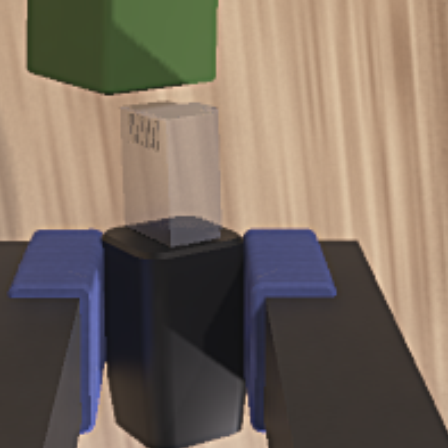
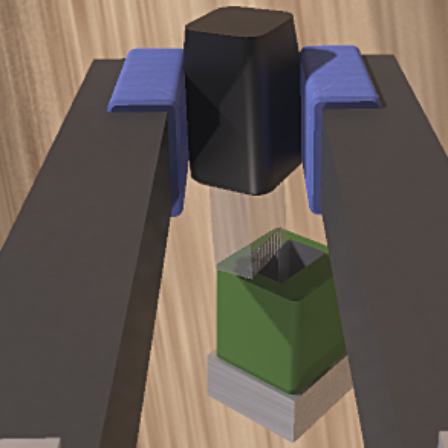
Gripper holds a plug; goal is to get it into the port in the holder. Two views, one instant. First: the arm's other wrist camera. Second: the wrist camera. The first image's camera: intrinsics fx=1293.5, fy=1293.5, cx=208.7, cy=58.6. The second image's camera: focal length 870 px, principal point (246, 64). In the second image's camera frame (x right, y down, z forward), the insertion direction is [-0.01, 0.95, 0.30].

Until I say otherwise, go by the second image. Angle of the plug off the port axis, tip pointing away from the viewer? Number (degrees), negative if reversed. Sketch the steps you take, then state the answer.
If it were straight, the plug would be seen about 60° from end-on
It's seen about 58° from end-on
Its rear end leans 60 - 58 = 2° toward the viewer, so its tip points away from the viewer
=> 2
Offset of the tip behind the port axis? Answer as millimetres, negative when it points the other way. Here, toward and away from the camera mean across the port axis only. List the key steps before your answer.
The second image: tip at (251, 256), port at (286, 260)
The first image: tip at (167, 109), port at (120, 76)
Let g be the gap along the axis, d the offset away from the second image's camera, and s the offset to the right in the second image
s ≈ -5.5 mm
In the second image it looks 0.4 mm out along the axis: 0.87 g + 0.5 d + 0.01 s = 0.4
In the first image it looks 3.7 mm out along the axis: 0.98 g - 0.19 d = 3.7
Solving: g = 3.0 mm, d = -4.2 mm
=> -4.2
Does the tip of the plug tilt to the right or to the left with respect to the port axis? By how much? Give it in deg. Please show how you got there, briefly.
Tip at (251, 256)
30 mm back along its center line: (242, 78)
If it were straight, that would be at (254, 75)
The difference has a component of 11.4 px to the left
At about 6.81 px/mm, that's 11.4 / 6.81 = 1.7 mm
Its rear end leans asin(1.7 / 30) = 3° that way, so its tip points to the right
=> Right, 3°
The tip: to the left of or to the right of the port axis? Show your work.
Tip at (251, 256), port at (286, 260)
Gap along the axis ≈ 3.0 mm
Pushed straight in, it lands at (251, 272)
Its miss has a component of 34.4 px to the left
Scale that way ≈ 6.21 px/mm
Offset = 34.4 / 6.21 = 5.5 mm
=> Left
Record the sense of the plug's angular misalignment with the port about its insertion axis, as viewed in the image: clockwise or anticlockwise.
anticlockwise
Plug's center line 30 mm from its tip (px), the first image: (175, 354)
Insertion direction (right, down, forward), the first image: [0.03, -0.98, -0.17]
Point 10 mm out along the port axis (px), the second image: (287, 204)
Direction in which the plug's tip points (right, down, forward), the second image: [0.05, 0.94, 0.34]
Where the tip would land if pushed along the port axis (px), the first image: (167, 84)
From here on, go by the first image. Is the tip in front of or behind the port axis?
In front
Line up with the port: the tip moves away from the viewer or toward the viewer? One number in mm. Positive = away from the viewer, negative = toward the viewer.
4.2
